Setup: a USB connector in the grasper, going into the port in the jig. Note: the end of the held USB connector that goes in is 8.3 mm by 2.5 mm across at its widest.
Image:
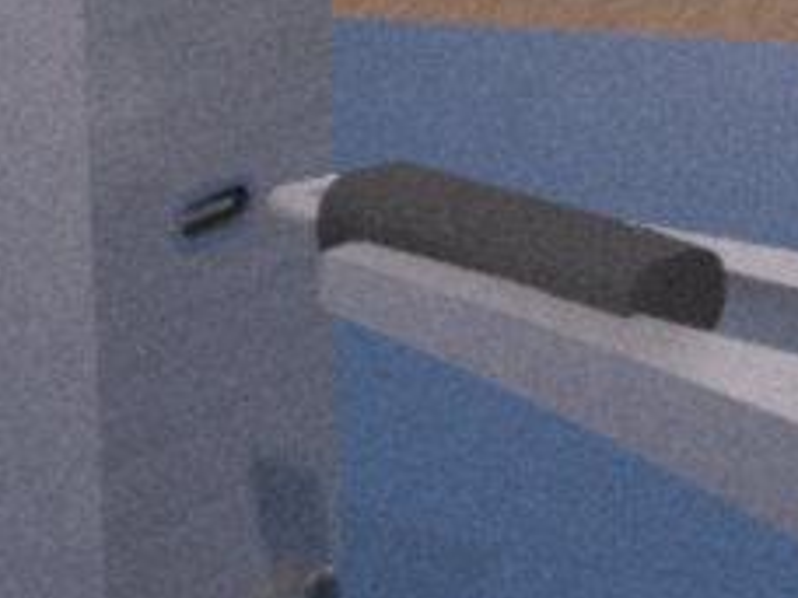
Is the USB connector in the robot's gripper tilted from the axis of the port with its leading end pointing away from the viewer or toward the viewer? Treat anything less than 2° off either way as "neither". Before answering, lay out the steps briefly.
If it were straight, the USB connector would be seen about 55° from end-on
It's seen about 45° from end-on
Its rear end leans 55 - 45 = 10° toward the viewer, so its leading end points away from the viewer
Answer: away
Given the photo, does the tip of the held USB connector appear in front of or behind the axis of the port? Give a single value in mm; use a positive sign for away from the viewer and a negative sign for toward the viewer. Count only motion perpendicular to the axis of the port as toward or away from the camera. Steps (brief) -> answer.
Leading end at (304, 195), port at (215, 211)
Gap along the axis ≈ 9.1 mm
Pushed straight in, it lands at (213, 178)
Its miss has a component of 8.9 px toward the viewer
Scale that way ≈ 7.38 px/mm
Offset = 8.9 / 7.38 = 1.2 mm
Answer: -1.2
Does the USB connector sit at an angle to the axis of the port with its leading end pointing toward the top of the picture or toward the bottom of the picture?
up
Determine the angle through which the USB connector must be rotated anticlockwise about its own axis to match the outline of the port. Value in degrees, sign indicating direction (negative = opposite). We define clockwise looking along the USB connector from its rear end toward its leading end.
3
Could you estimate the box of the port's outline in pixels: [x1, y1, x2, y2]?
[181, 184, 249, 239]
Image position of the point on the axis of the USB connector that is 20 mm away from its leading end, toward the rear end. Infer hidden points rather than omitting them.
(487, 248)
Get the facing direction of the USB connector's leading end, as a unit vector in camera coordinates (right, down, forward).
[-0.68, -0.18, 0.71]
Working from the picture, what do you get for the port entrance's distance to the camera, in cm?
28.0 cm
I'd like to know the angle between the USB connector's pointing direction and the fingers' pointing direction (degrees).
11
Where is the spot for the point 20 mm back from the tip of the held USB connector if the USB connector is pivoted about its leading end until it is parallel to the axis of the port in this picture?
(517, 235)
